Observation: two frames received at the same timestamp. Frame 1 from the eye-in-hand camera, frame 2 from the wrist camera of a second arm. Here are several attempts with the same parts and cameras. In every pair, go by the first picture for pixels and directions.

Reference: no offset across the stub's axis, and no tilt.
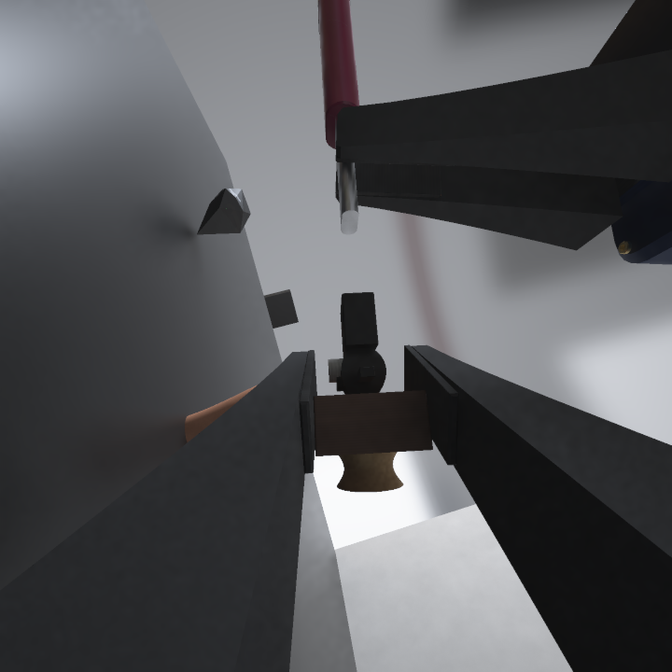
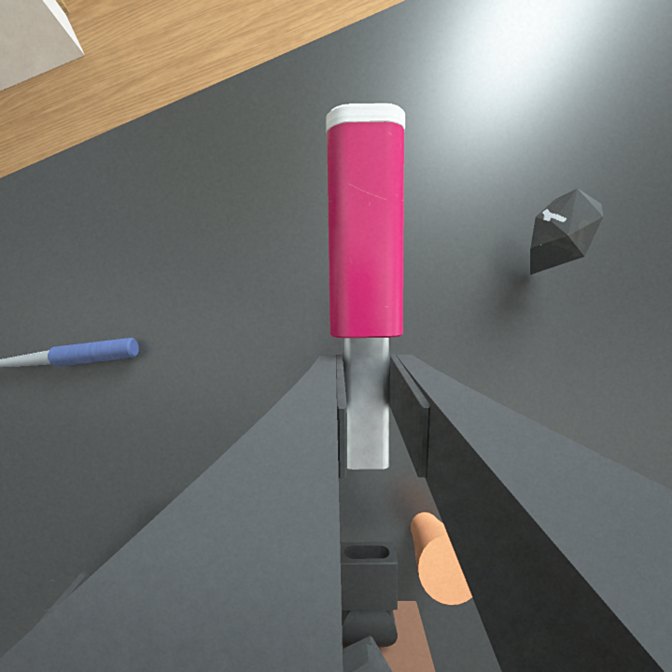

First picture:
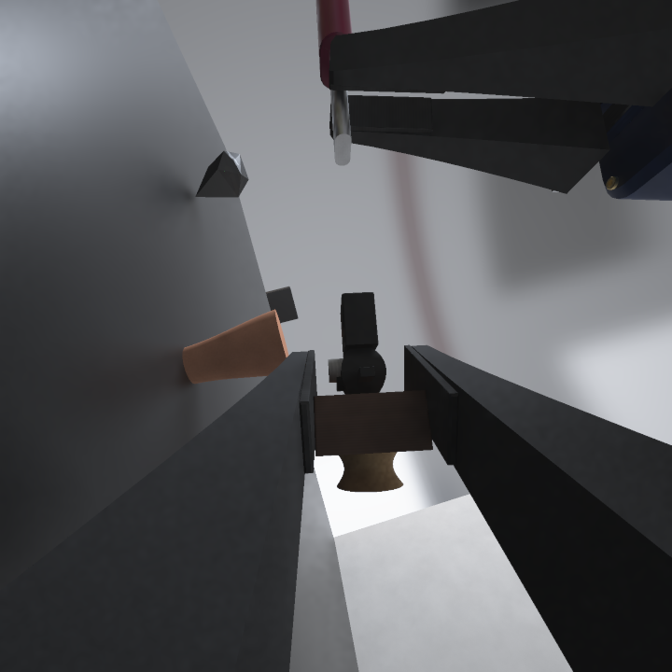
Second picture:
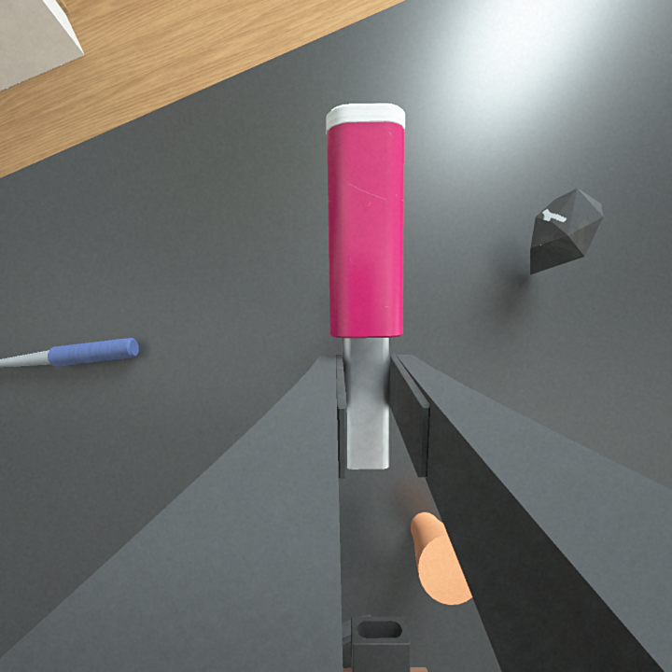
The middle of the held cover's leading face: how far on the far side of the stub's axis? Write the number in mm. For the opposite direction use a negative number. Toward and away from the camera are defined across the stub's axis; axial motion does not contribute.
4.1

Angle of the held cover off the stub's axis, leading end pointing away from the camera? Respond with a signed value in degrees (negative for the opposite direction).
0

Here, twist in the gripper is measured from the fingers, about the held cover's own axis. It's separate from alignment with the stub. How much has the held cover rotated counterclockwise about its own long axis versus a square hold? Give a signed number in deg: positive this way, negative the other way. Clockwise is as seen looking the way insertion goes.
0
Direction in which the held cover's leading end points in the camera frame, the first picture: [-0.05, -0.96, 0.27]
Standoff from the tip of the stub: 56.5 mm
